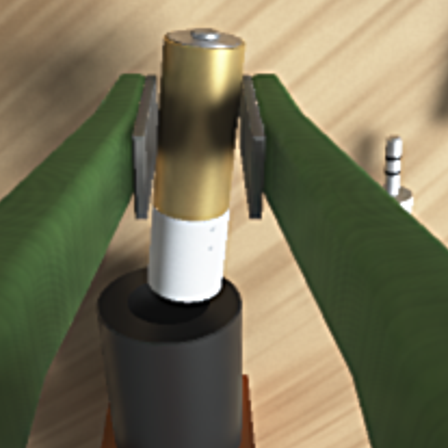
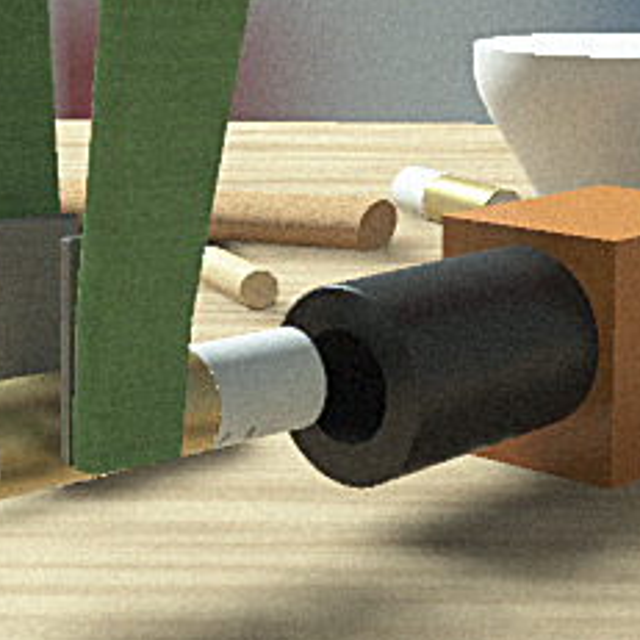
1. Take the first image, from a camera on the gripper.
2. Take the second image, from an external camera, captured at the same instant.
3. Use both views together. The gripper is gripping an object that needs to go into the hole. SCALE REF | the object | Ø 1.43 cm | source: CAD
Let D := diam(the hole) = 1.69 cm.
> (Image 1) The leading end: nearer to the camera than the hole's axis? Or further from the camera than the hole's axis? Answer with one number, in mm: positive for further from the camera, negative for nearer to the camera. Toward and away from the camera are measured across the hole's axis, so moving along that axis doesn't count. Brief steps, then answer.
Image 1: leading end at (184, 282), hole at (168, 300)
Image 2: leading end at (295, 377), hole at (343, 387)
Let g be the gap along the axis, d the offset away from image 1's camera, and s the offset to the right in image 1
s ≈ 3.3 mm
In image 1 it looks 3.6 mm out along the axis: 0.82 g + 0.58 d - 0.01 s = 3.6
In image 2 it looks -3.2 mm across the axis (down is positive): 0.95 d - 0.3 s = -3.2
Solving: g = 6.1 mm, d = -2.3 mm
Answer: -2.3

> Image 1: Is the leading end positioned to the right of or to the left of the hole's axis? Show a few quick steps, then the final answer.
Leading end at (184, 282), hole at (168, 300)
Gap along the axis ≈ 6.1 mm
Pushed straight in, it lands at (185, 306)
Its miss has a component of 16.3 px to the right
Scale that way ≈ 4.96 px/mm
Offset = 16.3 / 4.96 = 3.3 mm
Answer: right

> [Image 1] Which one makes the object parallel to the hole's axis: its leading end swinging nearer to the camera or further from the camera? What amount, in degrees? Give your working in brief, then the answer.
If it were straight, the object would be seen about 56° from end-on
It's seen about 56° from end-on
Its tail end leans 56 - 56 = 0°
Answer: 0°

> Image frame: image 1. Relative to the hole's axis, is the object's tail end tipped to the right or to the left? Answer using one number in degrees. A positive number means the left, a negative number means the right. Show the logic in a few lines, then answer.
Leading end at (184, 282)
50 mm back along its center line: (204, 37)
If it were straight, that would be at (173, 36)
The difference has a component of 31.4 px to the right
At about 5.78 px/mm, that's 31.4 / 5.78 = 5.4 mm
Its tail end leans asin(5.4 / 50) = 6° that way, so its leading end points to the left
Answer: -6
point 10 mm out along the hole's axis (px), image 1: (166, 260)
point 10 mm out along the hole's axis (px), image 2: (292, 401)
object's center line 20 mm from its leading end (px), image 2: (175, 402)
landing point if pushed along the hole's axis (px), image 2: (326, 368)
